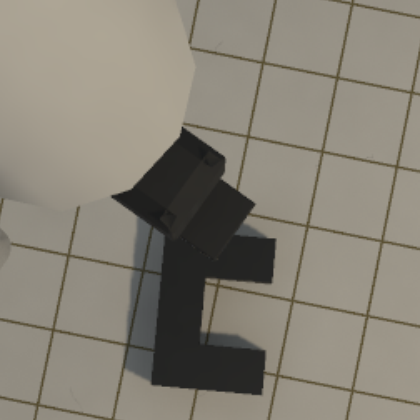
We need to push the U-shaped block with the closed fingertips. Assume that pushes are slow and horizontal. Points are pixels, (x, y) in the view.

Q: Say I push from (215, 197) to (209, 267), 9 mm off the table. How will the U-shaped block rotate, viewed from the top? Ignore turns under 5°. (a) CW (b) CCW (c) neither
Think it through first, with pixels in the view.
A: In the view, it goes mostly down.
The center of mass is at (206, 311).
The push's line passes through the center of mass.
Pushing down, through the center of mass, slides it with almost no turn.
Answer: c
